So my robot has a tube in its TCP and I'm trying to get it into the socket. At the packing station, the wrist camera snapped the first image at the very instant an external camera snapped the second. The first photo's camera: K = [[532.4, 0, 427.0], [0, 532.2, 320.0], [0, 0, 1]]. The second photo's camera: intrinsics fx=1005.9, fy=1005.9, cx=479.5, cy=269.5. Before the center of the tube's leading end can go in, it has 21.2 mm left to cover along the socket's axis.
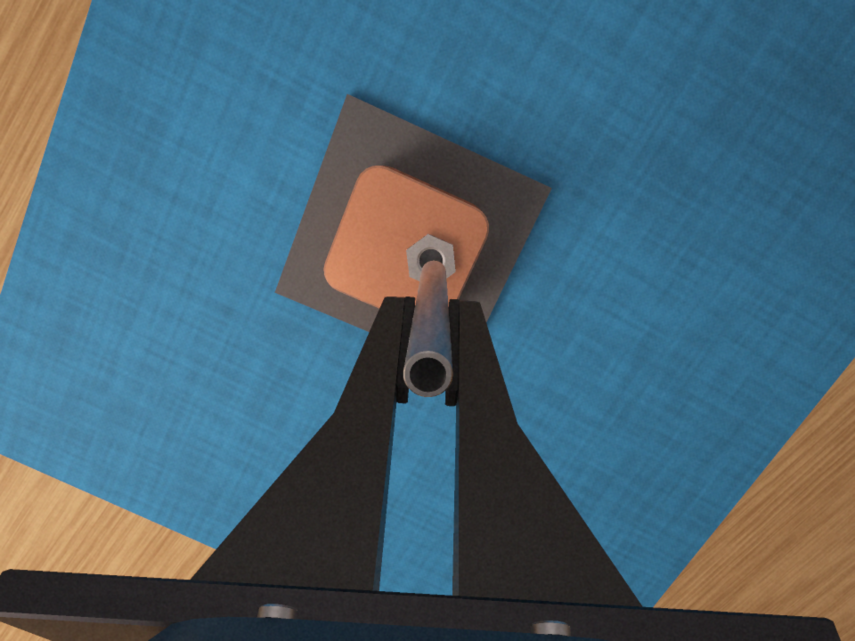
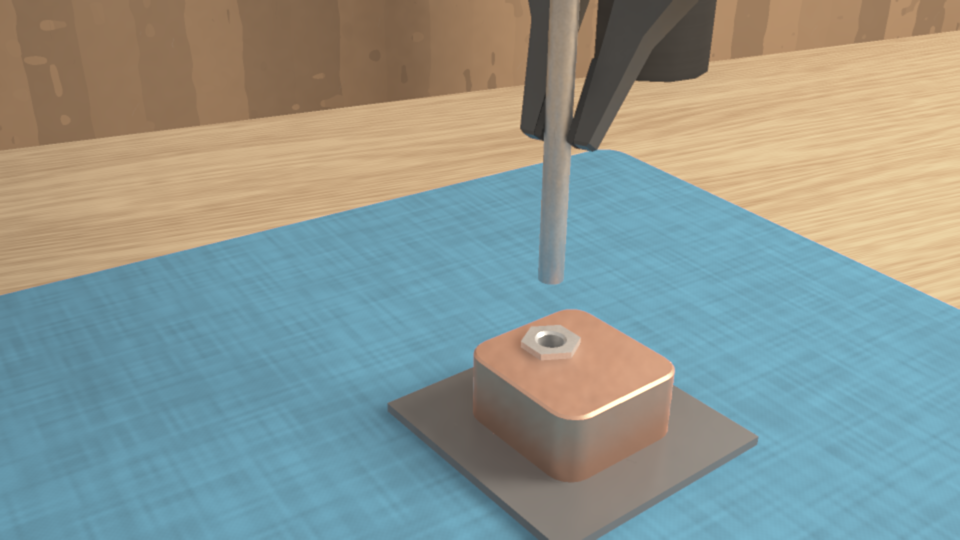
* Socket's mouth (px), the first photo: (431, 261)
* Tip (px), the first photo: (433, 272)
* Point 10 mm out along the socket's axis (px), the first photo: (430, 266)
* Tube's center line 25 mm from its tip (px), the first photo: (432, 290)
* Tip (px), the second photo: (550, 278)
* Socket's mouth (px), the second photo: (550, 339)
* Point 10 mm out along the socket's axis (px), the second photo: (552, 311)
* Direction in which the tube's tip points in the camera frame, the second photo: [-0.01, 0.88, 0.47]
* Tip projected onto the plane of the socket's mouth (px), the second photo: (547, 338)
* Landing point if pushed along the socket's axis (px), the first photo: (434, 261)
